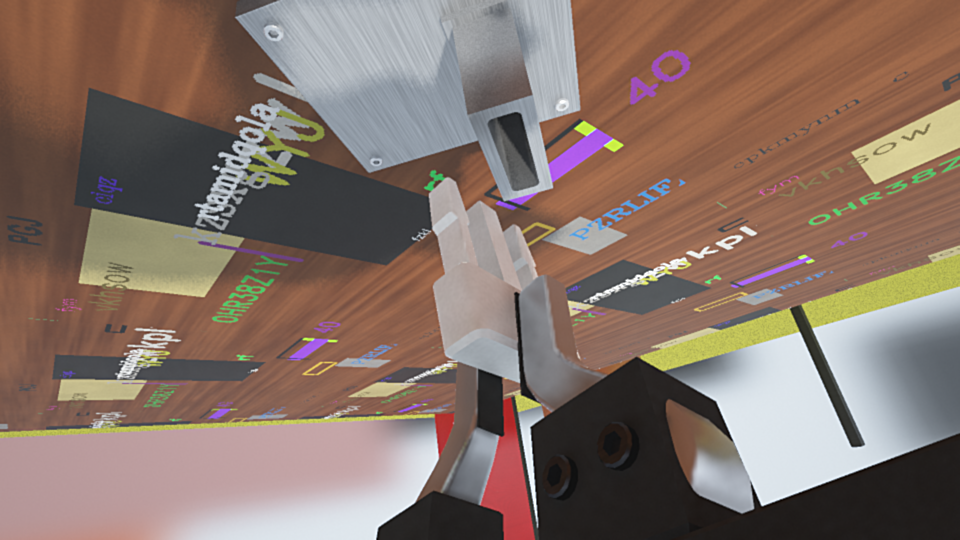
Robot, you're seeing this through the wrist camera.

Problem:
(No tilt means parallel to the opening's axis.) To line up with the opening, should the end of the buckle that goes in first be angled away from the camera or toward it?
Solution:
toward

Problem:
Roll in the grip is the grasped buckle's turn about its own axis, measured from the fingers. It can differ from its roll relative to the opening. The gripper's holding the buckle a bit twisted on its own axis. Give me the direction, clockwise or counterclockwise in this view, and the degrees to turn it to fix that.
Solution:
Counterclockwise, 11°

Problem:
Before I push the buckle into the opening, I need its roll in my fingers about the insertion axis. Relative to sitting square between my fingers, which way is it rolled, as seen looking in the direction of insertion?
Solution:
Clockwise

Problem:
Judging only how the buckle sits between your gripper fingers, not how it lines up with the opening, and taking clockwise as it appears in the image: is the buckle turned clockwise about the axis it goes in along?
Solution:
Yes

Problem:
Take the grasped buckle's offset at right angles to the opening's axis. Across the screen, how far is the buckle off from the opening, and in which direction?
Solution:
12 mm to the left

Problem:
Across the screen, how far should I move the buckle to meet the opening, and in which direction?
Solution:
12 mm to the right

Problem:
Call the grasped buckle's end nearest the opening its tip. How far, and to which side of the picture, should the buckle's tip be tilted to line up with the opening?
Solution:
6° to the right

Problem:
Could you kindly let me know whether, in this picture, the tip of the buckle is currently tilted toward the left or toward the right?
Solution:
The tip is tilted toward the left.

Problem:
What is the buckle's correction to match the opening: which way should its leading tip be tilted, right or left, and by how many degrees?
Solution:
Right, 6 degrees

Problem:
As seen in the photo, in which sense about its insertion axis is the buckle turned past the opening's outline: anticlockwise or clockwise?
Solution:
anticlockwise

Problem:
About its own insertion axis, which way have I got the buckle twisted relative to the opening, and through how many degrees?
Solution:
Counterclockwise, through 25 degrees.
